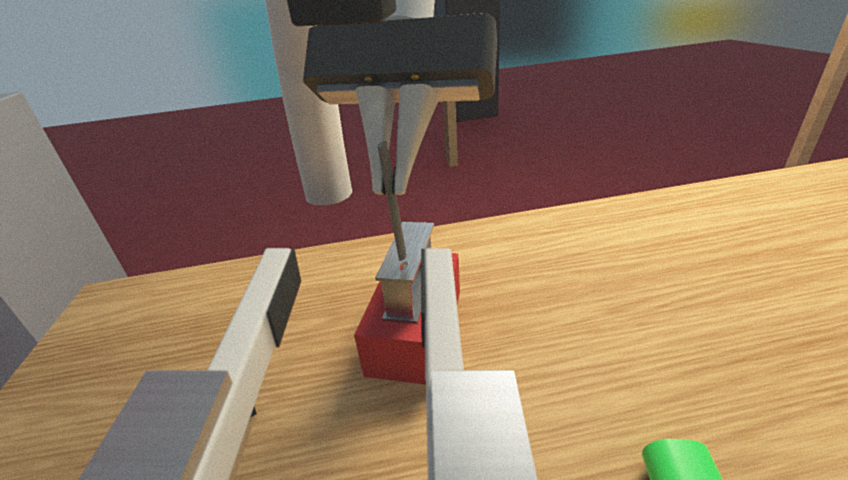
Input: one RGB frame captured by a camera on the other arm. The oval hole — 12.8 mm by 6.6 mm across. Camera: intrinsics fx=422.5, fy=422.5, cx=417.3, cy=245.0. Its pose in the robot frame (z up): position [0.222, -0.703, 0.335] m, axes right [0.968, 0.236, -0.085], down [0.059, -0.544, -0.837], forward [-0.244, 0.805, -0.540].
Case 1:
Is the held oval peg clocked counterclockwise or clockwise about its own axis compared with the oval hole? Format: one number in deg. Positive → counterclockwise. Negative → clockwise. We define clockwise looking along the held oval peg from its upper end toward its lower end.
0

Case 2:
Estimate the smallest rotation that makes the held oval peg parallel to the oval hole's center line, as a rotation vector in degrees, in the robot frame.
[-1, 2, 0]

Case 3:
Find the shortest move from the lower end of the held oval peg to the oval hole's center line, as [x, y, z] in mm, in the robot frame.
[0.0, -0.1, 0.0]

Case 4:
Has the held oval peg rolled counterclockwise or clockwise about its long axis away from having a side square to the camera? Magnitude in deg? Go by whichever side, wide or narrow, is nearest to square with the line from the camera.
Clockwise, 20°

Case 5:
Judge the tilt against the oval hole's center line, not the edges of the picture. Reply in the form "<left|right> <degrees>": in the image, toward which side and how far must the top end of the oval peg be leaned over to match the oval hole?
right 3

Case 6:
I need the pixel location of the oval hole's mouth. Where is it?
(403, 265)

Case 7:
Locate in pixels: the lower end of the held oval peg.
(402, 256)

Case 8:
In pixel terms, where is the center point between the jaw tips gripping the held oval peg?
(388, 193)

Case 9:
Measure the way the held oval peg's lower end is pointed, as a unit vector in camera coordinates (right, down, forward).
[0.13, 0.83, 0.54]

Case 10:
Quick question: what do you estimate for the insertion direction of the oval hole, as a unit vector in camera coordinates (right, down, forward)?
[0.09, 0.84, 0.54]

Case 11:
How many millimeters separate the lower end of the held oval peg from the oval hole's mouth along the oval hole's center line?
9.2 mm

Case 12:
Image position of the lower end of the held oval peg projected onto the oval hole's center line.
(402, 256)

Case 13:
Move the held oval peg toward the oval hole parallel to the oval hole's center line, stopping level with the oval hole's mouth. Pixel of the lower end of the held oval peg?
(403, 265)

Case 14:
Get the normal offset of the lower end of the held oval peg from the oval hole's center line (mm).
0.1 mm
